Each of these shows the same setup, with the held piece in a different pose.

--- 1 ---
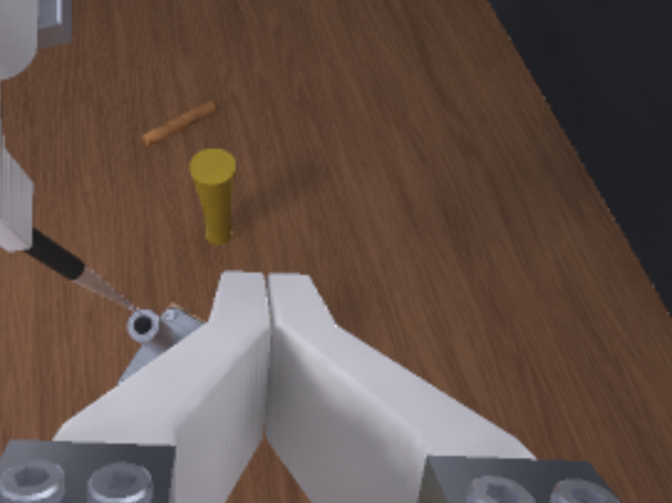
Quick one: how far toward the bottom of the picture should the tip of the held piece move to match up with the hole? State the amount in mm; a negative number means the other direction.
4
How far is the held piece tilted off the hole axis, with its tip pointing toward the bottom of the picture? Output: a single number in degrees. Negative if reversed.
4
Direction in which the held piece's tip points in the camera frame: [0.37, 0.35, 0.86]

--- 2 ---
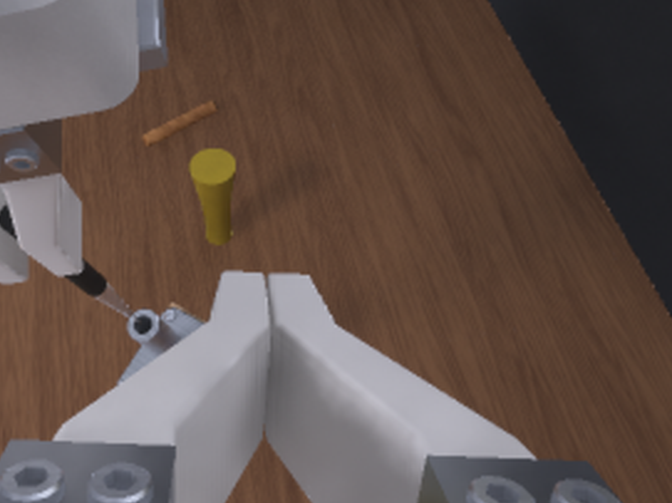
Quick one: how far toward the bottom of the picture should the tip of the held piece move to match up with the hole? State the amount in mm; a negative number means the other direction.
0
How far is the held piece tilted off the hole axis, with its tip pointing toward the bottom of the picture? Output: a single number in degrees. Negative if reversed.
0
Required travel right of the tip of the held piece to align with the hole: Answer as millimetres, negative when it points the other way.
0
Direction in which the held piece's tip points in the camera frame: [0.18, 0.31, 0.93]

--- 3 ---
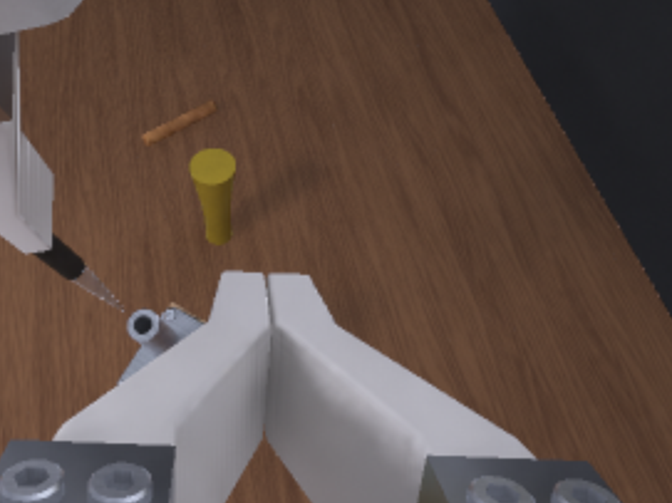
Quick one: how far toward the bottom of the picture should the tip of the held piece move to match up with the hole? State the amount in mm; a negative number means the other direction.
0
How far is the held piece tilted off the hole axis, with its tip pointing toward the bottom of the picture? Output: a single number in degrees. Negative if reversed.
0
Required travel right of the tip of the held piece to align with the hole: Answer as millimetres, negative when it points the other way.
0
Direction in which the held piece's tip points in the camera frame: [0.18, 0.31, 0.93]

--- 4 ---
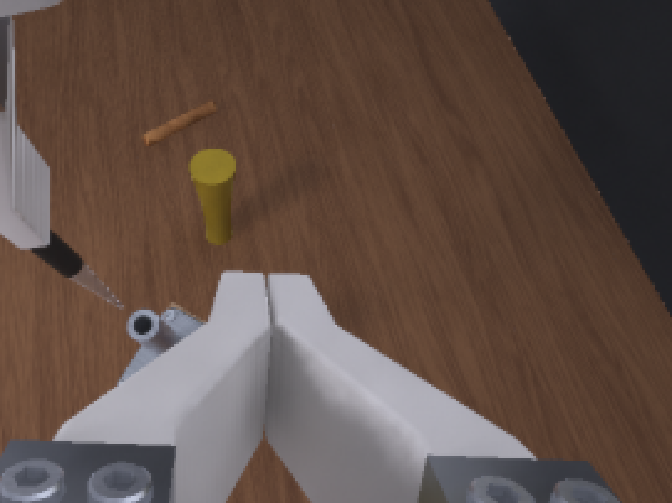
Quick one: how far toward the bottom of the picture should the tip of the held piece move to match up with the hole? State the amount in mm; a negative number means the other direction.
0
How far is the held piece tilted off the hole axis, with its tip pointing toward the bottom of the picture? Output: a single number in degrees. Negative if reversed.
0
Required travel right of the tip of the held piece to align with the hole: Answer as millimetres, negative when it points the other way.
0
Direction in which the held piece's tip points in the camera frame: [0.18, 0.31, 0.93]

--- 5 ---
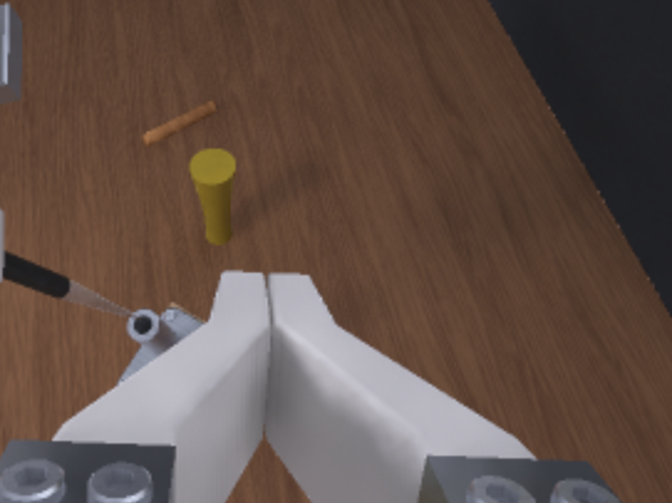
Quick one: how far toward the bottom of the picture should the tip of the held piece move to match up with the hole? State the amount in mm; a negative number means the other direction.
0
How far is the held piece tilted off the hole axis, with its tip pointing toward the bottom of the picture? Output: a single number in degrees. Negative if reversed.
-1
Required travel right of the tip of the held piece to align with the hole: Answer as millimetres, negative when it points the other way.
-1
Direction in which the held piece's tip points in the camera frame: [0.45, 0.27, 0.85]

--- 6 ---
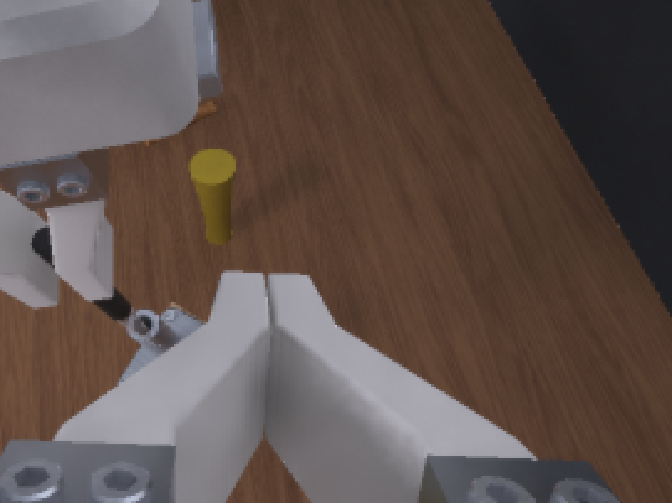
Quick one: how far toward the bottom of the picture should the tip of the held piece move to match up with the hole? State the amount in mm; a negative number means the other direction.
-11
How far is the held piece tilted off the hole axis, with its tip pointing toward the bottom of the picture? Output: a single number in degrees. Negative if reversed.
2
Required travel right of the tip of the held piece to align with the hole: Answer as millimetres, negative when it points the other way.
-8
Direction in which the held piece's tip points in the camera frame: [0.18, 0.34, 0.92]

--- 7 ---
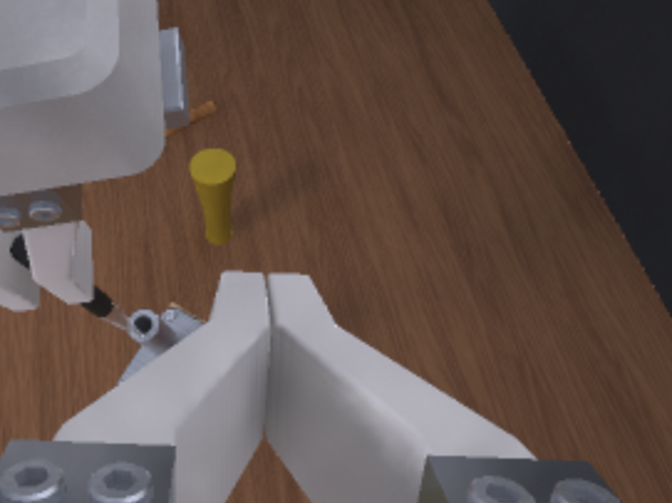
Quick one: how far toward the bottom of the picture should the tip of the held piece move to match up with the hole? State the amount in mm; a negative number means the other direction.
-6
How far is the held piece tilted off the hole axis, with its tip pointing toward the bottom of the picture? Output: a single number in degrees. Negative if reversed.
-1
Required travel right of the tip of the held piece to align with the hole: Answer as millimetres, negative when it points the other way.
0
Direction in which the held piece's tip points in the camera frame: [0.17, 0.29, 0.94]

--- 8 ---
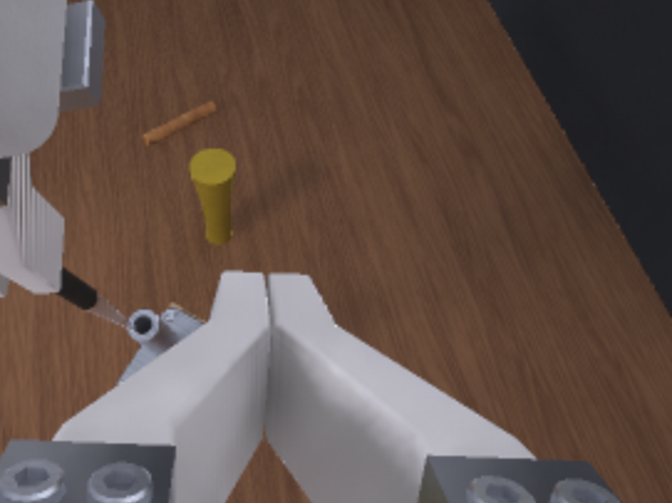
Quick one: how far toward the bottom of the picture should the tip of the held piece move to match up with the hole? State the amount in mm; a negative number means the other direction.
-5
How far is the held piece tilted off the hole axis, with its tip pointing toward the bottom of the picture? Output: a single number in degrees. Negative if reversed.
0
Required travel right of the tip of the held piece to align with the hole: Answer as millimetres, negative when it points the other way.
0
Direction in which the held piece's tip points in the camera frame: [0.24, 0.30, 0.92]
